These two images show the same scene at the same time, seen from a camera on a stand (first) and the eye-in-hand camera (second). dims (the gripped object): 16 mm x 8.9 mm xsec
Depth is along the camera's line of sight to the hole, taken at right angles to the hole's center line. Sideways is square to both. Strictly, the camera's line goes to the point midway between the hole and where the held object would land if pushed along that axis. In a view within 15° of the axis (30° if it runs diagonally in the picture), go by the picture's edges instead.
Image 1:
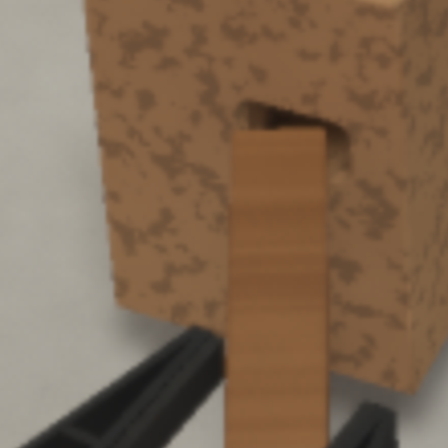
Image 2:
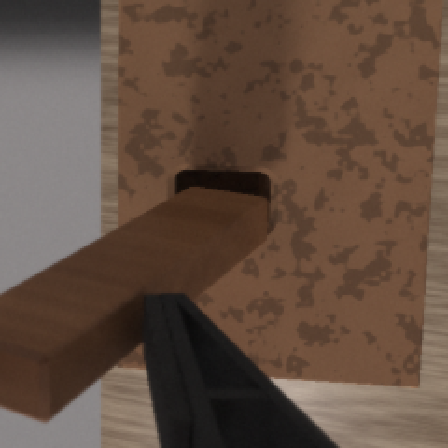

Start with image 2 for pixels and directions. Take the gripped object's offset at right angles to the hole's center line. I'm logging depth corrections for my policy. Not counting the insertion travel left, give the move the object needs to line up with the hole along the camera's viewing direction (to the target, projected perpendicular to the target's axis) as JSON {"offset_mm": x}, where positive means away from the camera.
{"offset_mm": -1.5}

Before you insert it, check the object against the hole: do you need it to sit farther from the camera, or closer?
Closer

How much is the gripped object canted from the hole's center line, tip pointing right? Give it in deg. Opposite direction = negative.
24
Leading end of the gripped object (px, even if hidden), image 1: x=279, y=145
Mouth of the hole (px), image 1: x=293, y=141
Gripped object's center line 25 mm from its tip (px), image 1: x=278, y=249
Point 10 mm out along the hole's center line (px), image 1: x=269, y=179
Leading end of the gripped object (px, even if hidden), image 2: x=228, y=212
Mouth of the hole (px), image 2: x=222, y=200
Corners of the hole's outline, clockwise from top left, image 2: x=174, y=170, x=271, y=174, x=269, y=230, x=173, y=226
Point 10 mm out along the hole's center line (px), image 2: x=223, y=216
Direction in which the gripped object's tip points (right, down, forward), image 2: [0.55, -0.15, 0.82]
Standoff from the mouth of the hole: 3.1 mm
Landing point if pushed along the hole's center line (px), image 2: x=228, y=208
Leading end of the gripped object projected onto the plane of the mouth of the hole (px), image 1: x=287, y=133
